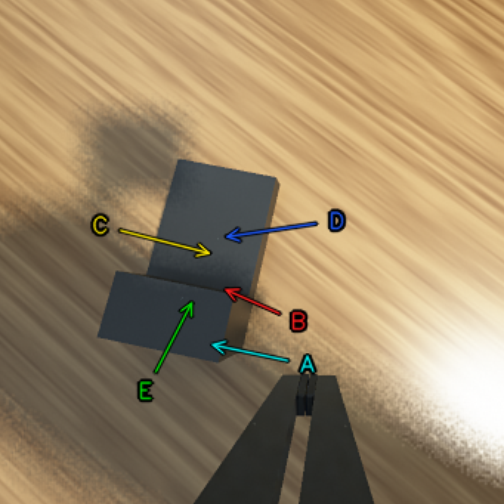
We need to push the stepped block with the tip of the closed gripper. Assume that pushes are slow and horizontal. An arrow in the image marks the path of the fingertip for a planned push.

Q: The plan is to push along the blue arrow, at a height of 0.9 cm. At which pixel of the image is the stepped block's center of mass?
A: (198, 275)

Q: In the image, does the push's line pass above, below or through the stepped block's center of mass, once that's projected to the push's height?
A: Above it

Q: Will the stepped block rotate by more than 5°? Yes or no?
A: Yes
